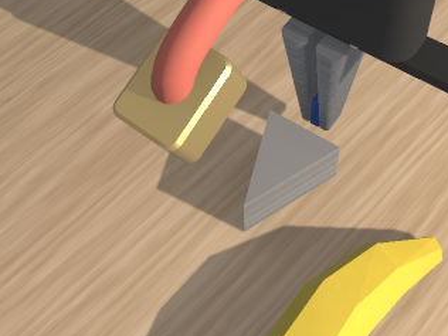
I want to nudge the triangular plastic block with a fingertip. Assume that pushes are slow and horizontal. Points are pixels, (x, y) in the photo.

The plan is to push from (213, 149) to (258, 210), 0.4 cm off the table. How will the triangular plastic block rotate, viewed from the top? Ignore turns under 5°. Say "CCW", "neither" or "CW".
CCW
